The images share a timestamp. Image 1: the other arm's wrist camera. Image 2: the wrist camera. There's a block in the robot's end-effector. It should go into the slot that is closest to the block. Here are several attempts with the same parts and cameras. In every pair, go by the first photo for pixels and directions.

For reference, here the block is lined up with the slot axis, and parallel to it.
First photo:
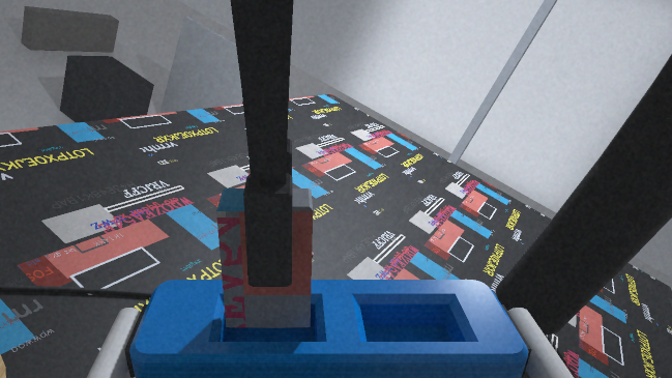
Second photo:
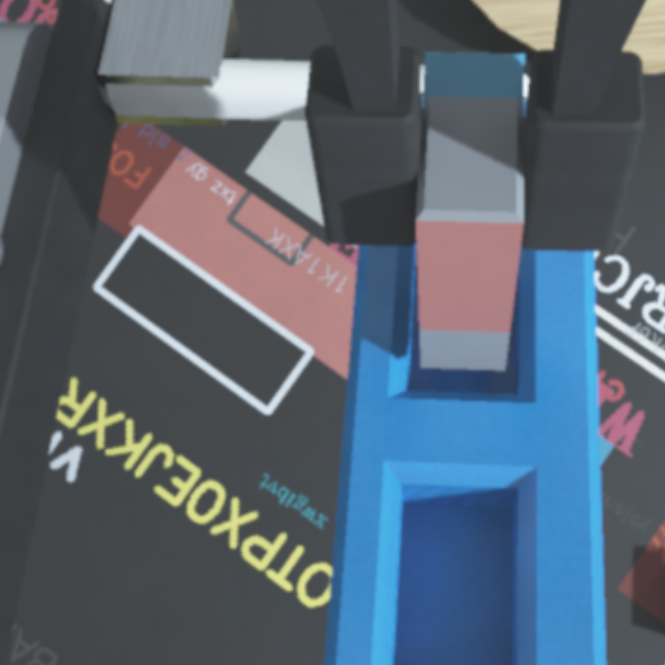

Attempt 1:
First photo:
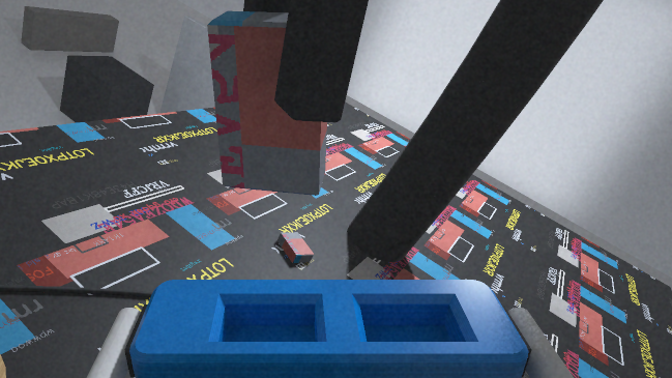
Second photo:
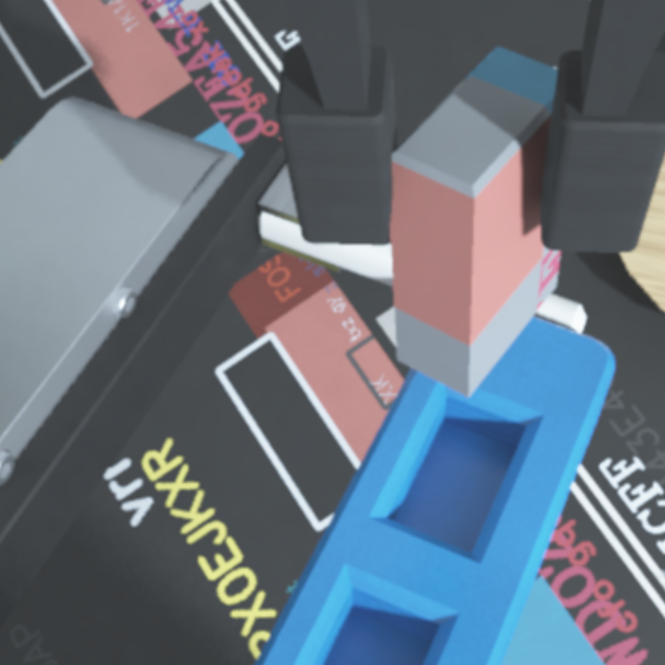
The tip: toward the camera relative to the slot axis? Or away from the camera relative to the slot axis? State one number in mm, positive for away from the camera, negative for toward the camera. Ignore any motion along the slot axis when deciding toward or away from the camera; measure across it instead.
0
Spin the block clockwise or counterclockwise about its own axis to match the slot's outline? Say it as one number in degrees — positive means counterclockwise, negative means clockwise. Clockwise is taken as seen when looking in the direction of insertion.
11
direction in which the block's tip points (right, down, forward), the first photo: [0.01, 0.85, 0.52]

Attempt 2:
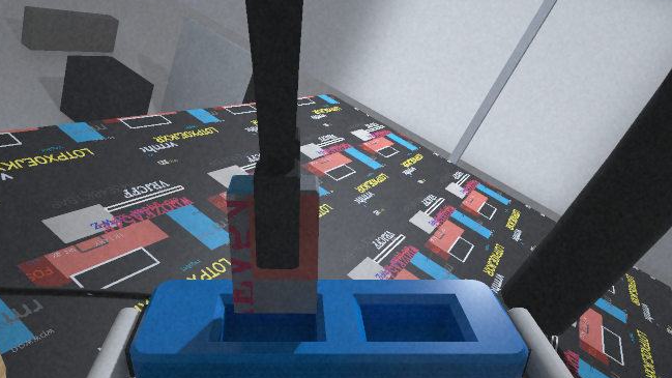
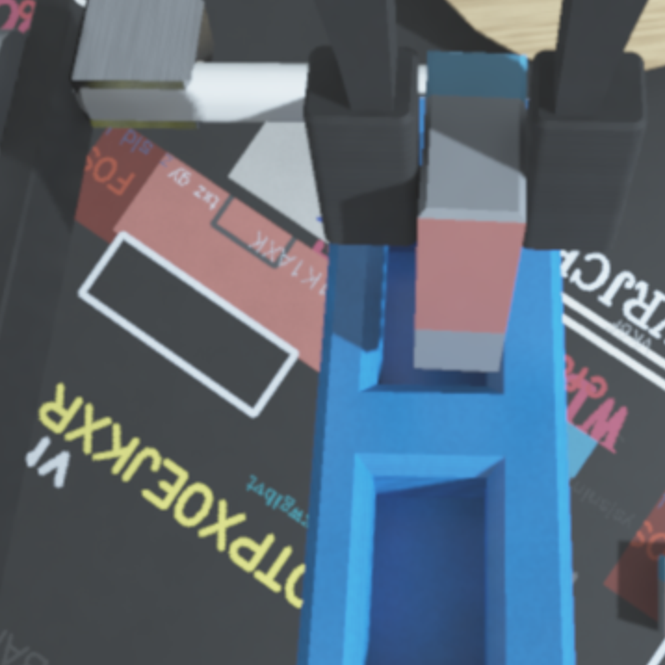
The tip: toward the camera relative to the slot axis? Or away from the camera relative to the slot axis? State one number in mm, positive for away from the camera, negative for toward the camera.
3
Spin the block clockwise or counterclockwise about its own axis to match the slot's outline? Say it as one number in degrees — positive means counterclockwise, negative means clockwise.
1
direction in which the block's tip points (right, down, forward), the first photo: [0.00, 0.91, 0.42]
